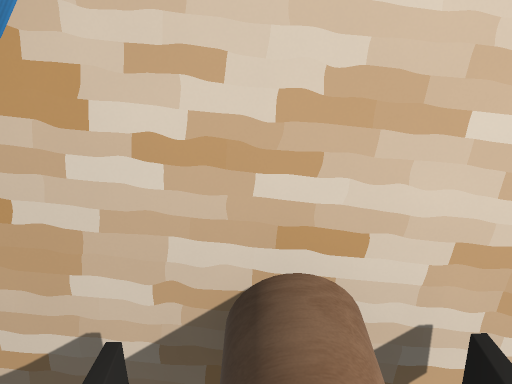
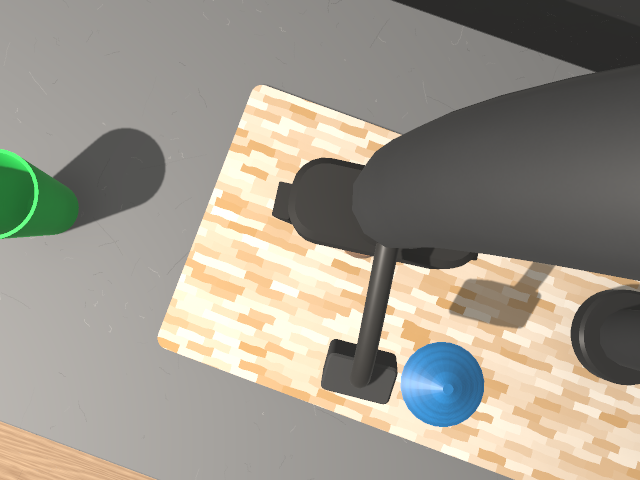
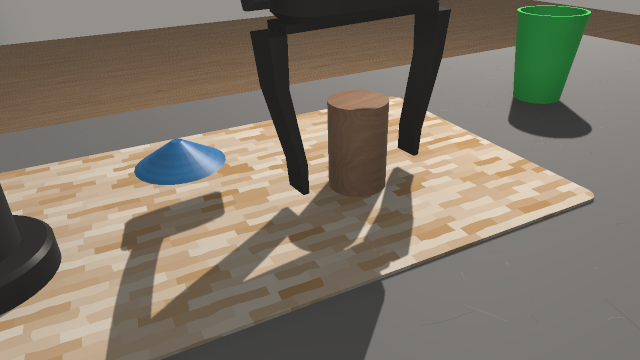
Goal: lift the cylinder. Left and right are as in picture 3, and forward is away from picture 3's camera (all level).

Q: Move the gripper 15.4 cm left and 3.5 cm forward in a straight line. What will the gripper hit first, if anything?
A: Nothing
